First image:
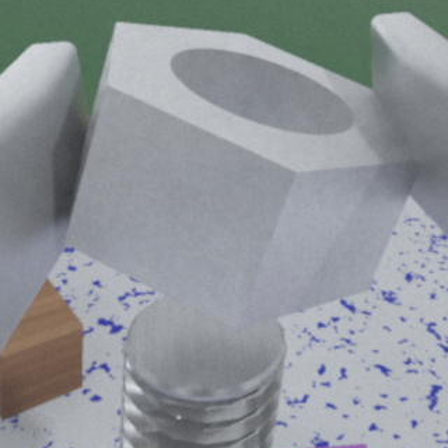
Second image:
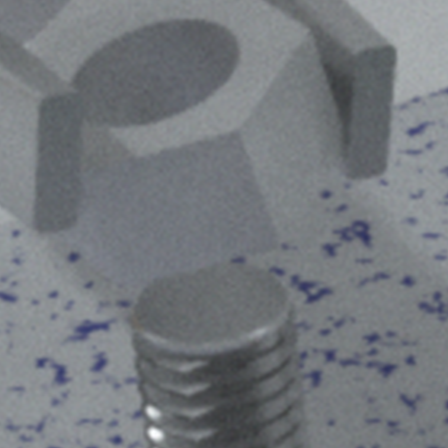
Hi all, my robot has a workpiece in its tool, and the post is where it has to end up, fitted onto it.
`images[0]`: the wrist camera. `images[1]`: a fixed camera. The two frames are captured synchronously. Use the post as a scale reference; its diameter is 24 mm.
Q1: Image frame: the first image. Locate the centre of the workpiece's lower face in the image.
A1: (218, 221)
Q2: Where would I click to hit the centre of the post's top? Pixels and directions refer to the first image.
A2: (207, 334)
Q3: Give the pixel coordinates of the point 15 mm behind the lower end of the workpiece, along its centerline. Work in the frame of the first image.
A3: (252, 125)
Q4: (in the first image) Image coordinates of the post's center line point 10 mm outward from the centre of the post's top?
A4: (213, 276)
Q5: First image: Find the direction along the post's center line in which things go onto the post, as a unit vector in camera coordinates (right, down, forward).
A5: [-0.14, 0.92, 0.35]
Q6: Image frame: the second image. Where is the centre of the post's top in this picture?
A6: (210, 301)
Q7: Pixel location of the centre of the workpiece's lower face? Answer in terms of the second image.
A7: (196, 188)
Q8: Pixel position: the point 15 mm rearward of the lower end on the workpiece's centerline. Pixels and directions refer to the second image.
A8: (165, 103)
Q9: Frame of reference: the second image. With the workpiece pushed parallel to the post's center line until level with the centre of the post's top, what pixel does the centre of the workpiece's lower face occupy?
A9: (211, 302)
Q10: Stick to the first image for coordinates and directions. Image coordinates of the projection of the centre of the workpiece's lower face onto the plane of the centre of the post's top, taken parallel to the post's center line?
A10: (207, 333)
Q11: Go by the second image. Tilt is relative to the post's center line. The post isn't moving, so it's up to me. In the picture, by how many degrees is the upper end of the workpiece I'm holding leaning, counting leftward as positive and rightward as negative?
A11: 11.0°
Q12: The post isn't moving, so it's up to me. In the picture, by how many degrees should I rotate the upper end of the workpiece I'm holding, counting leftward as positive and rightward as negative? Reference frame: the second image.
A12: -11.0°
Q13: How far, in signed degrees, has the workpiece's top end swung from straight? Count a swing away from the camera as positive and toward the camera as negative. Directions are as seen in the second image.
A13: -4.9°
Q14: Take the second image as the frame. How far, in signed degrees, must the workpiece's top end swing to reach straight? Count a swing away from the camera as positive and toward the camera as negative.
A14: +4.9°
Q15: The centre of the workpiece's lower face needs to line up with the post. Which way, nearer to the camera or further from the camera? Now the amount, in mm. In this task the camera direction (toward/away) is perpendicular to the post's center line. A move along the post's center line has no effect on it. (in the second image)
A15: 0 mm
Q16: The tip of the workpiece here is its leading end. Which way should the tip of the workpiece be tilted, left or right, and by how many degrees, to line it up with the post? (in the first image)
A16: Right, 12.0 degrees
